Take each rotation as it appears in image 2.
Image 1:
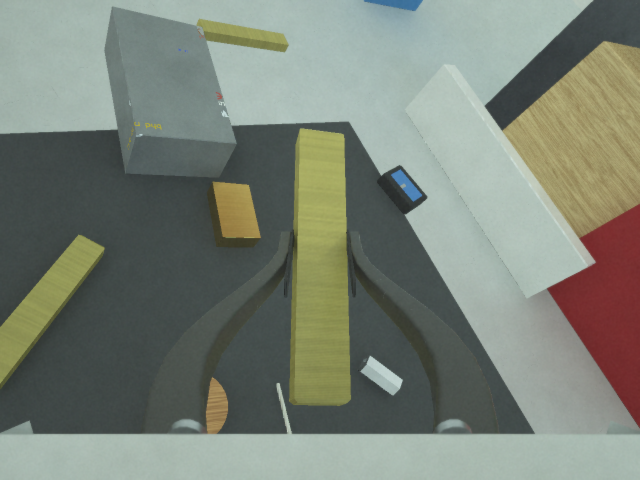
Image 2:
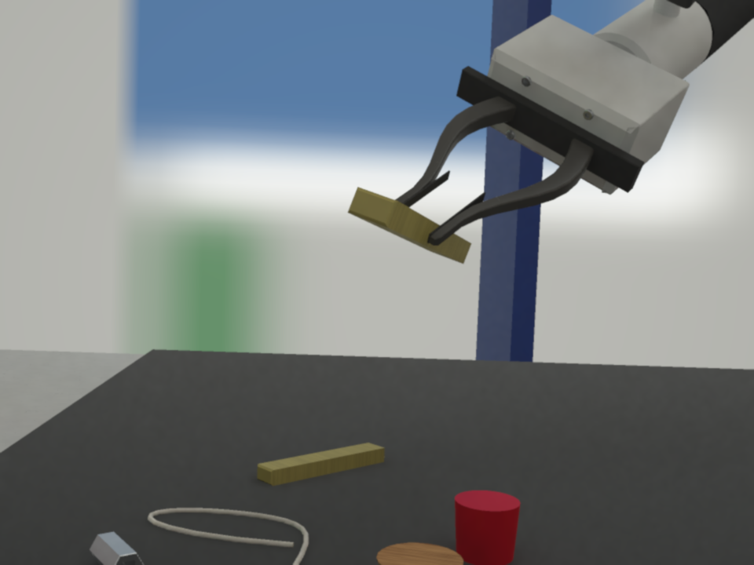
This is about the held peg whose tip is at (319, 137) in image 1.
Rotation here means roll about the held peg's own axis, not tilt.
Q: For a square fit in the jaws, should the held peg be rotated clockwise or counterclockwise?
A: clockwise
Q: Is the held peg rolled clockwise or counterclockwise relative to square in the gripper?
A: counterclockwise
